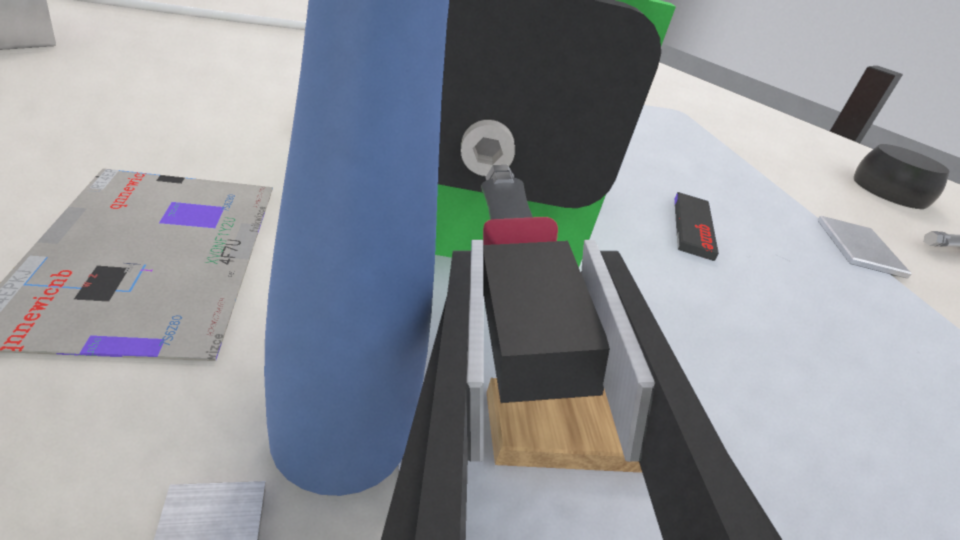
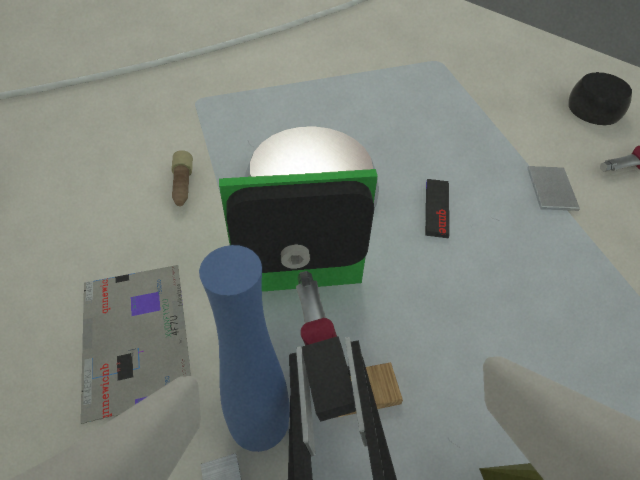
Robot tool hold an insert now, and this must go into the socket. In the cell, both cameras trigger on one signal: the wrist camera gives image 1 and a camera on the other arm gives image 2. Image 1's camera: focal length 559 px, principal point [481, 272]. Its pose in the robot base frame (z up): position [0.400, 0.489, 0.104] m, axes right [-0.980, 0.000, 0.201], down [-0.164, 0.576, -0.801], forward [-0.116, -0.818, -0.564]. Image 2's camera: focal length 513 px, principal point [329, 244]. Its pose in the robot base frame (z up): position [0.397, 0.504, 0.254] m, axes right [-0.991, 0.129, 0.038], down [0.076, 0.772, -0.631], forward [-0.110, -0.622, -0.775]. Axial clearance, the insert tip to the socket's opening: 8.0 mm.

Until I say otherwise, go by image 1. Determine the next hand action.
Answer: Tilt the insert's rear end 5.5° left, pivoting on its tip. Turn it 11.6° clockwise, as seen from its rear end. Shift the insert 2.9 mm left and 3.6 mm closer to the camera. Then guide it straight in.
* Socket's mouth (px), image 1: [487, 151]
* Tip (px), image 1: [499, 175]
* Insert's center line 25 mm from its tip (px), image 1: [513, 224]
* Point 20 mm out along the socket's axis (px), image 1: [488, 183]
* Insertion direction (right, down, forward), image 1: [0.00, -0.58, 0.82]
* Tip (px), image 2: [304, 275]
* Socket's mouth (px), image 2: [295, 259]
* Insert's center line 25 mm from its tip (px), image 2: [314, 317]
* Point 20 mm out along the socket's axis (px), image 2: [299, 292]
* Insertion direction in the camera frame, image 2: [-0.13, -0.77, 0.62]
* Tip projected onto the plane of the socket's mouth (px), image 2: [302, 262]
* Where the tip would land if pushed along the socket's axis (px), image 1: [498, 162]
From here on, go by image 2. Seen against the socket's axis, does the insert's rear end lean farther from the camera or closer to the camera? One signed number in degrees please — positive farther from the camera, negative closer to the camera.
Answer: 0.5
